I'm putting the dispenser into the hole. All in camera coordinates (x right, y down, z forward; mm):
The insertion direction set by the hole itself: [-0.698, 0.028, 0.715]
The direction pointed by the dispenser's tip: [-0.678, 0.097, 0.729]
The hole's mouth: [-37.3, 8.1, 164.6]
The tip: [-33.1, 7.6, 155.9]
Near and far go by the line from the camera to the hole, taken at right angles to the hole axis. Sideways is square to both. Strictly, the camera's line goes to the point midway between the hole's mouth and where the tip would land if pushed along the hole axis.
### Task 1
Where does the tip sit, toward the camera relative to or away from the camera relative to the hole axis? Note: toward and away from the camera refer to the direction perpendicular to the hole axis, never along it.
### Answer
Toward
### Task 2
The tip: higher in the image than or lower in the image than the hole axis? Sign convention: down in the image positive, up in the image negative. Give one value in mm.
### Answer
-0.1
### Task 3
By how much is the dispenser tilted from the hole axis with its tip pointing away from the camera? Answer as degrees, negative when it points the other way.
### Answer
2
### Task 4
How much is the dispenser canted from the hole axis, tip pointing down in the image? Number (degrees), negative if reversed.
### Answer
4
